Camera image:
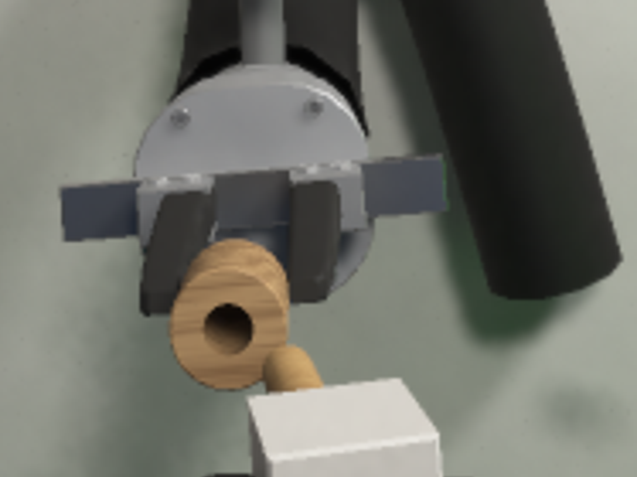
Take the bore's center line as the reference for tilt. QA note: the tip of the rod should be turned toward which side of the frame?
Right
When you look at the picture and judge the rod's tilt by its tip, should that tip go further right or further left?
The tip should go further right.
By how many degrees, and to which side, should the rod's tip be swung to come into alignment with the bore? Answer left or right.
8.4 degrees, right
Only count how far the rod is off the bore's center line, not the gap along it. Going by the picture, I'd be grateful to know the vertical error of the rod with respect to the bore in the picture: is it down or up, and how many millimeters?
Down, 3 mm
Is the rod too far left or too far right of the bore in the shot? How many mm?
Right, 9 mm
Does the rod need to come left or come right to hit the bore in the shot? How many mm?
Left, 9 mm
